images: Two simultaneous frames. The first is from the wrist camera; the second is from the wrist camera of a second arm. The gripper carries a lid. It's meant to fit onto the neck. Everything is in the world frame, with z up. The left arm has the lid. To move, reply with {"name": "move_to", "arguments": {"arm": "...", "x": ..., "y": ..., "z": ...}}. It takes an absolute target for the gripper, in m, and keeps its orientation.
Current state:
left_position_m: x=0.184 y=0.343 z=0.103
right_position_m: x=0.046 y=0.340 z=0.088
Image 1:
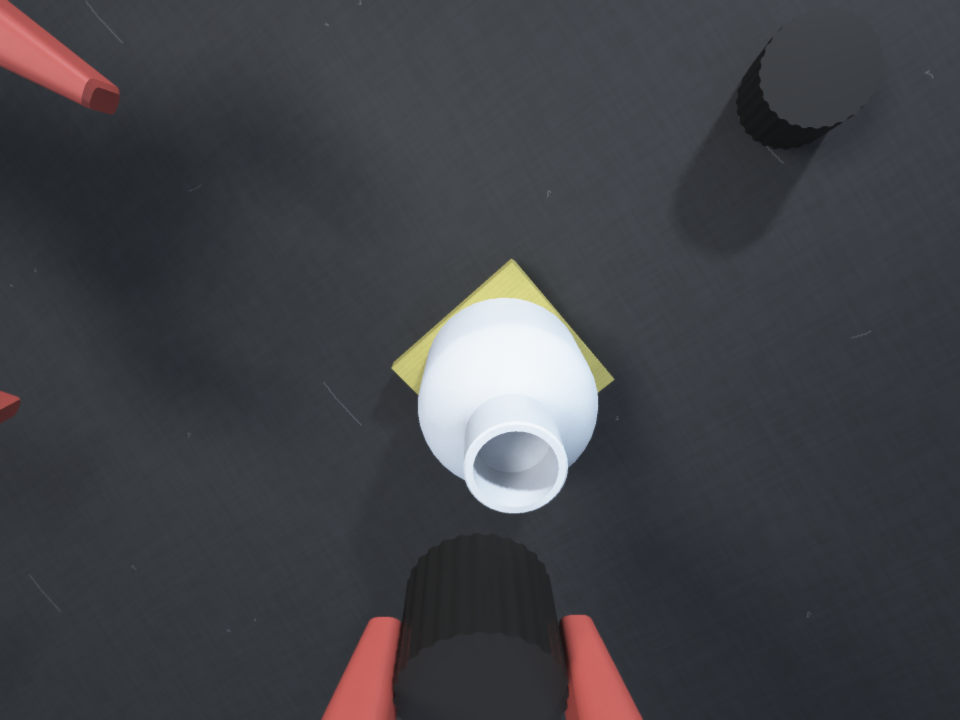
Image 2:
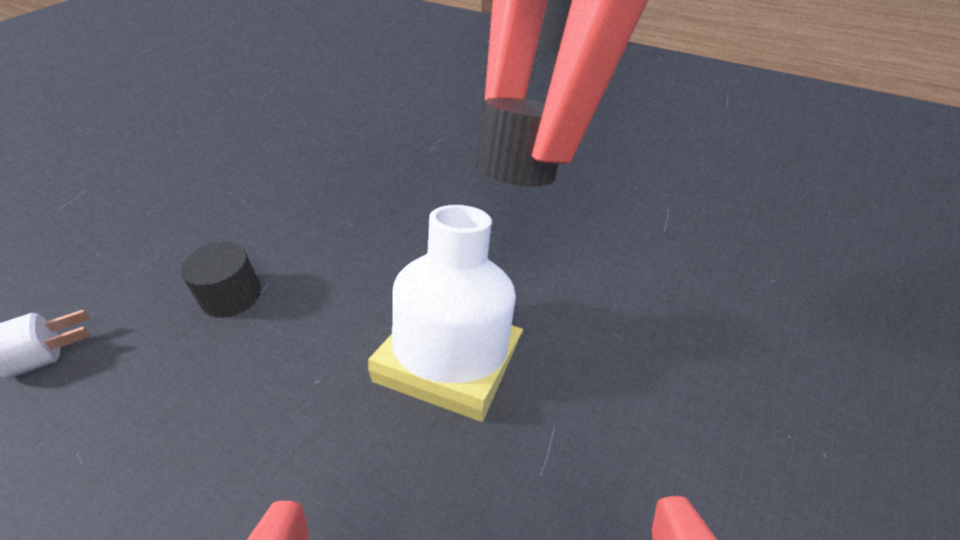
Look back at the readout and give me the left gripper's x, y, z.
x=0.184 y=0.343 z=0.103
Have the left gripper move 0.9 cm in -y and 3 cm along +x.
{"name": "move_to", "arguments": {"arm": "left", "x": 0.214, "y": 0.334, "z": 0.103}}
